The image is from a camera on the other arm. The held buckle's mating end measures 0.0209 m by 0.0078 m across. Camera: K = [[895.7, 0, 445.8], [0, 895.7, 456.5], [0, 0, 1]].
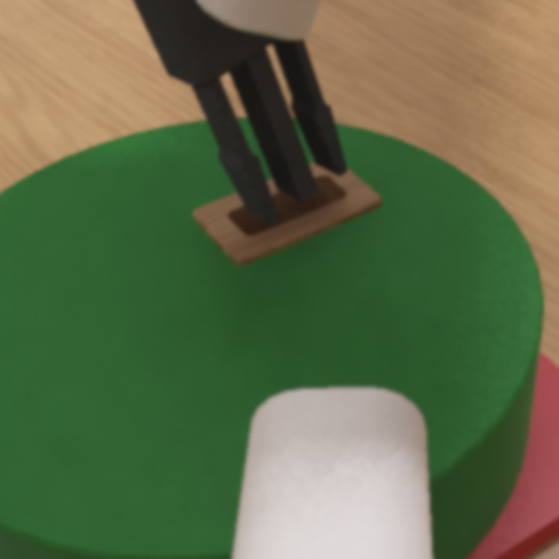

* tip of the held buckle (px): (298, 191)
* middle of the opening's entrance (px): (288, 204)
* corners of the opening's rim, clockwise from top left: (224, 213), (325, 172), (350, 195), (247, 238)
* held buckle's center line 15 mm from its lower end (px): (270, 119)
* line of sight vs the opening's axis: 55°
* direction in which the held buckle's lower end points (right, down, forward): [0.20, 0.61, 0.77]
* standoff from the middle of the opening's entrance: 3 mm
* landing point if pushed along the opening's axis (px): (300, 206)
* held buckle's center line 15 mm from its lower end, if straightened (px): (288, 117)
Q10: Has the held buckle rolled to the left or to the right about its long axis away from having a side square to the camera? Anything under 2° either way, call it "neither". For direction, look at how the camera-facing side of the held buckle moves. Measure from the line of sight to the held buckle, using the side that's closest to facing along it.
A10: right
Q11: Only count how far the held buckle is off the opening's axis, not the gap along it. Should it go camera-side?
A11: No.
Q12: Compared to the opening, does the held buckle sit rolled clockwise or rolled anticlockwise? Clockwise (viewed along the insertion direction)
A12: anticlockwise
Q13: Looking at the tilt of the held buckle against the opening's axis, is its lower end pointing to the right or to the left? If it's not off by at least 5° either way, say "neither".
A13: right
